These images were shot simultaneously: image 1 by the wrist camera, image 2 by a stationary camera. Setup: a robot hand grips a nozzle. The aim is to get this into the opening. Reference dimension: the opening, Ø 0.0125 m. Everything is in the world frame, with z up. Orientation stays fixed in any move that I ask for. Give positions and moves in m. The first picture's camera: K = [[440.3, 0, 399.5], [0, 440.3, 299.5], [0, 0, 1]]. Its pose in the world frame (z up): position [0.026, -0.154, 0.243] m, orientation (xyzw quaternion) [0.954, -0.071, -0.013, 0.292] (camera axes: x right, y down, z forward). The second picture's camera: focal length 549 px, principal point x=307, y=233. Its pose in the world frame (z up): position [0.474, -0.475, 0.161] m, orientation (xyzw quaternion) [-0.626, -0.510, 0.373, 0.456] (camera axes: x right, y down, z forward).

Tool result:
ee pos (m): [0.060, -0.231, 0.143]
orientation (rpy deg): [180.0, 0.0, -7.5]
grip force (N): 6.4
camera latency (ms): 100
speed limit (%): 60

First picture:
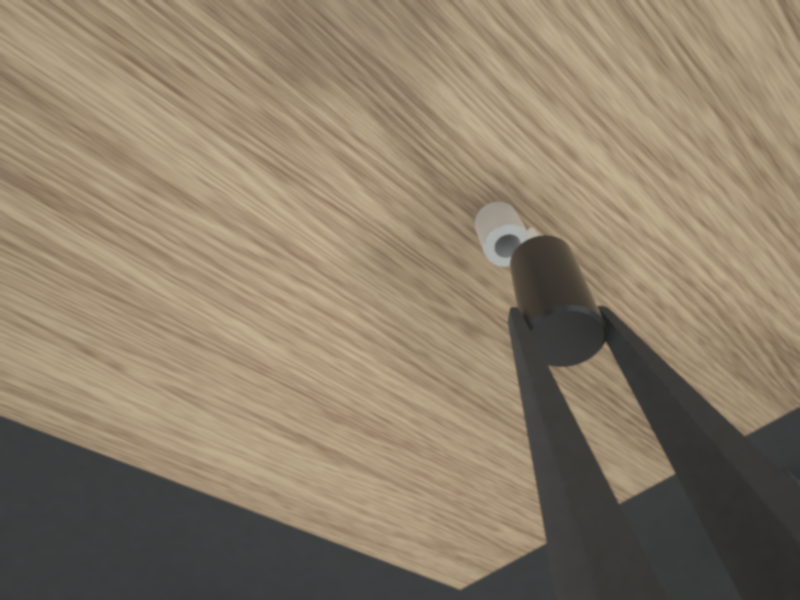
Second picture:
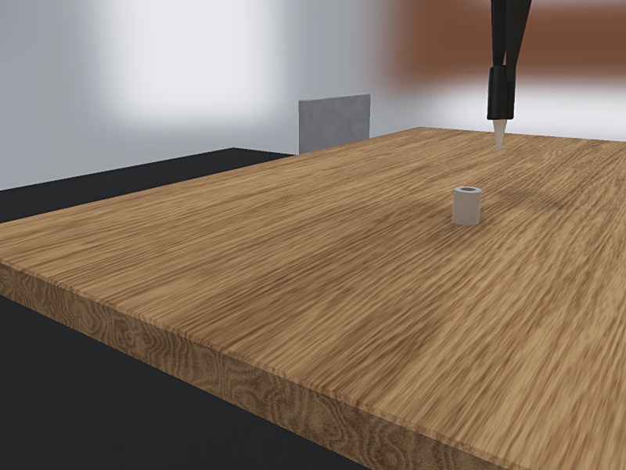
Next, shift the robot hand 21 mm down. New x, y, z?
[0.060, -0.231, 0.122]
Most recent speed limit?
60%
